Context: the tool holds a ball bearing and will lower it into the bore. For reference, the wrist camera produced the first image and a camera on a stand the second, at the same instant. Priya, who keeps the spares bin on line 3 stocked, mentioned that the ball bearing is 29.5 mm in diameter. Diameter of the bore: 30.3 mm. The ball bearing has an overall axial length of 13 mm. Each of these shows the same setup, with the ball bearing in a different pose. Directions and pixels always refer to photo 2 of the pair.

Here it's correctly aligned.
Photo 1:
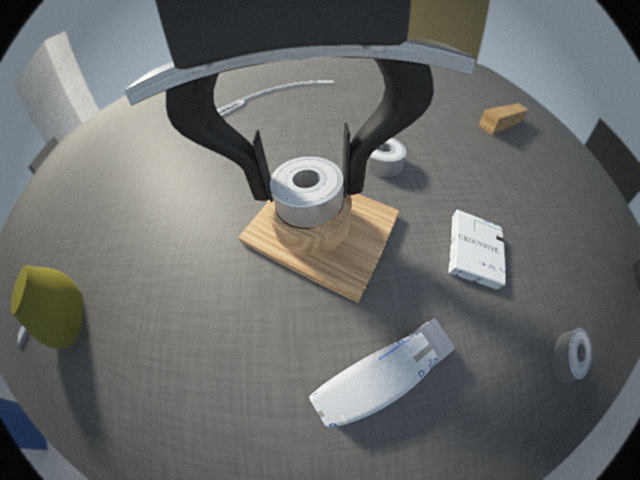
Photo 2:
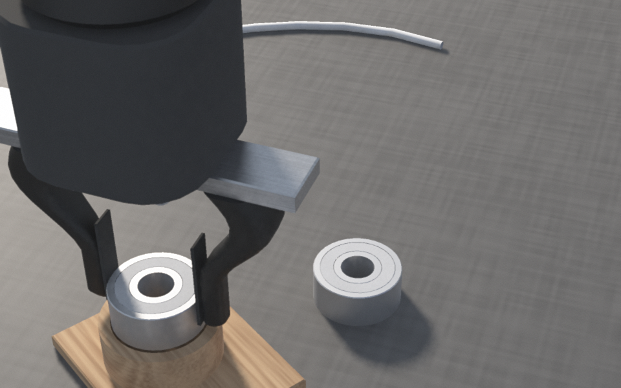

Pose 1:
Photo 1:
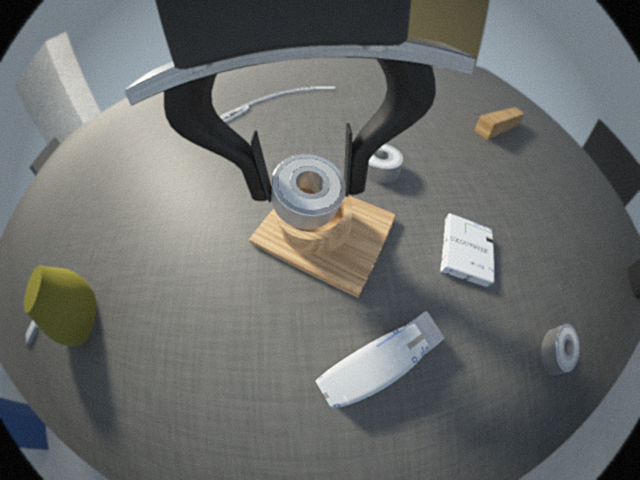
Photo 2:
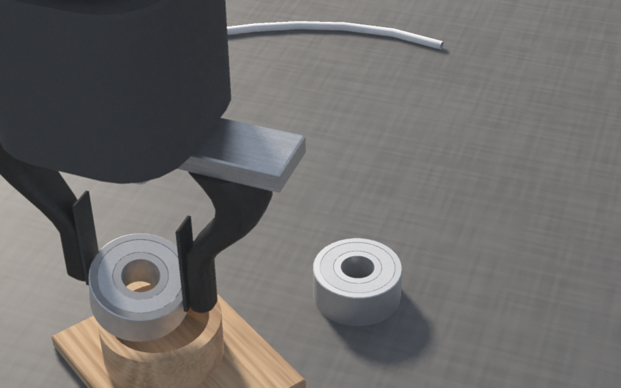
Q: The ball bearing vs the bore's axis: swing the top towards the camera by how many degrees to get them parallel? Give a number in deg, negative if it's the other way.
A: -17

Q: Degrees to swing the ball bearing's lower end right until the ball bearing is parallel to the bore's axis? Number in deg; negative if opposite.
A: +5
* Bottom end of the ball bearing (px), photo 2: [140, 297]
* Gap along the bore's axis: 11.1 mm

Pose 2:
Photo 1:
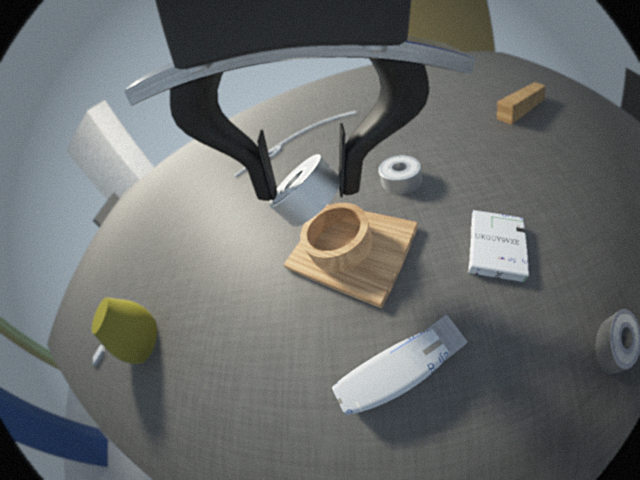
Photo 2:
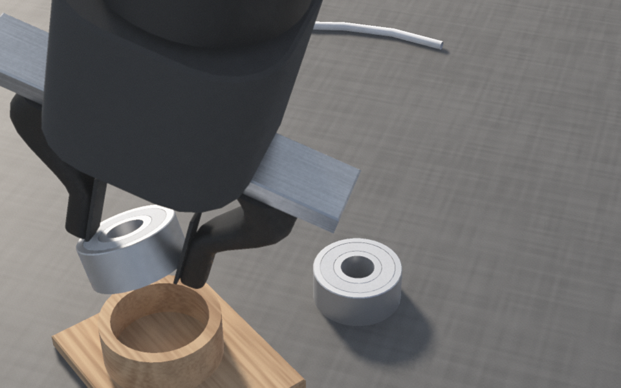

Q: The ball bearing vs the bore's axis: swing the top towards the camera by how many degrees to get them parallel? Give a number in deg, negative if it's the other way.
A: +20

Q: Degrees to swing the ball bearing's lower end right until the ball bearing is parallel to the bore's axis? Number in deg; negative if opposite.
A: -14
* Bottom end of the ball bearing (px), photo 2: [140, 267]
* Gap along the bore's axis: 26.9 mm

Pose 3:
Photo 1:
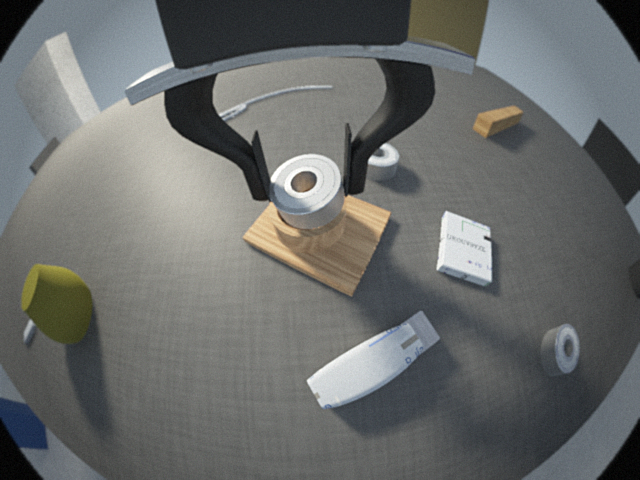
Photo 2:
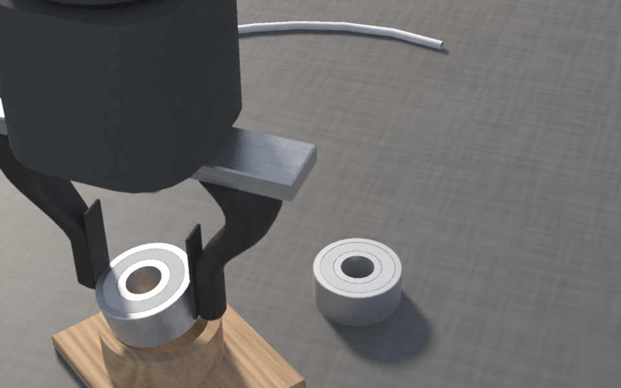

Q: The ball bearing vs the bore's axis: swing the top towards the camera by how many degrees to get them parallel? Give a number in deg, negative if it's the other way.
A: -2

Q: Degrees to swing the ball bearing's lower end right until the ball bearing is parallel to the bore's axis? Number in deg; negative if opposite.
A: -13
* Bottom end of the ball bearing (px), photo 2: [156, 308]
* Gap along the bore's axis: 9.1 mm
